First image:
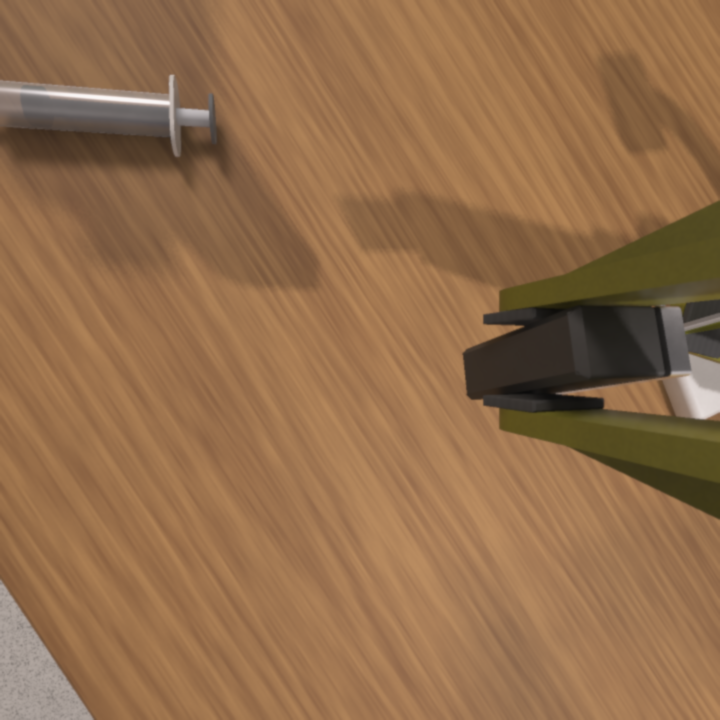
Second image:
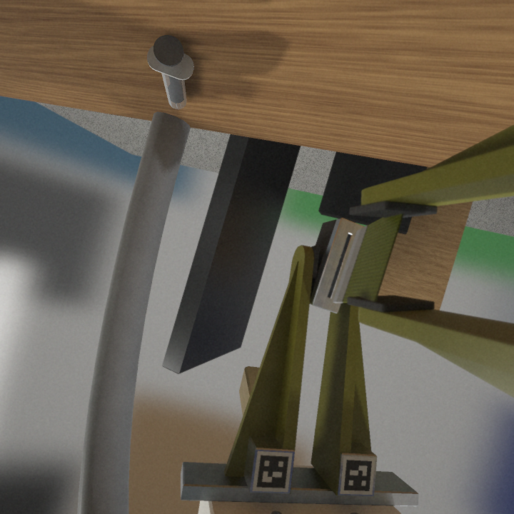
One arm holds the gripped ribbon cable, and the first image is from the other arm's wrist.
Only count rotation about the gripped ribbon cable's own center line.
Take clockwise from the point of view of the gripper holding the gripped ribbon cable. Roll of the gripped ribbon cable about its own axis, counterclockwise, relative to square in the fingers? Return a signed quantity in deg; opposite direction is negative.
-20.6
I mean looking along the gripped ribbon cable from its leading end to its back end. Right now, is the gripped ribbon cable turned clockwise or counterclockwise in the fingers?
counterclockwise
